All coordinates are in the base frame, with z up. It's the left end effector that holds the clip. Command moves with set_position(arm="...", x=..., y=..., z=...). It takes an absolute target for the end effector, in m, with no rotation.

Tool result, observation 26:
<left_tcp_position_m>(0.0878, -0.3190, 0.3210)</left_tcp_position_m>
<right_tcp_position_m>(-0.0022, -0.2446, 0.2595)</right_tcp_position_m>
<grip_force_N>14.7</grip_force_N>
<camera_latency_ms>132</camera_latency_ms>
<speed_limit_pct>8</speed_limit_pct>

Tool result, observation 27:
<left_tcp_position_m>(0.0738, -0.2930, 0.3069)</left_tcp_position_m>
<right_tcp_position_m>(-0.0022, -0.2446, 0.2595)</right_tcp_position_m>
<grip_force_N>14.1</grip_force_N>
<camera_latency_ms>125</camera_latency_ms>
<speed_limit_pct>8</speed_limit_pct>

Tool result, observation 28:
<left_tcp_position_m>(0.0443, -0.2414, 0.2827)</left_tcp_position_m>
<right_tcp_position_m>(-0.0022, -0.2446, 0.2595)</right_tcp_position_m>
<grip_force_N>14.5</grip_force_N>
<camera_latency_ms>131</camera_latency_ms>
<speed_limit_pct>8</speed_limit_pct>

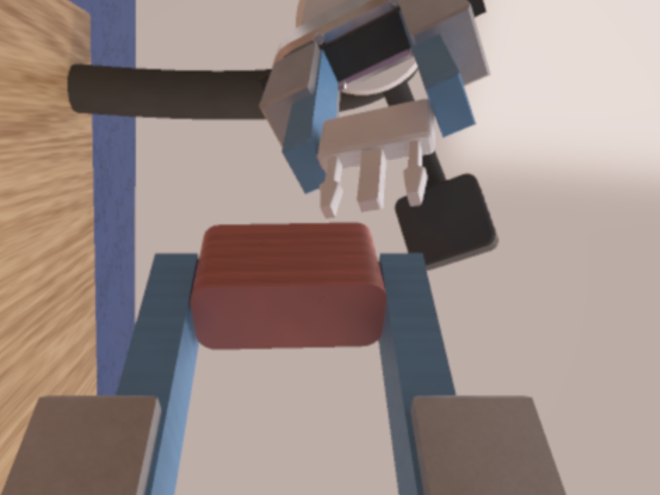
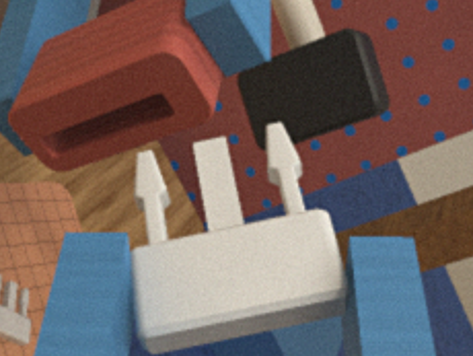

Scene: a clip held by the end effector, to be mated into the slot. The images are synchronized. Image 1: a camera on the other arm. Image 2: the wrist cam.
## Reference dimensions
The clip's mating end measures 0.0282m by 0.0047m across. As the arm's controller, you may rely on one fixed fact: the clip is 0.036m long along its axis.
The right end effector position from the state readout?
(-0.0022, -0.2446, 0.2595)
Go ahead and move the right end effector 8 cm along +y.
set_position(arm="right", x=-0.0022, y=-0.1646, z=0.2595)
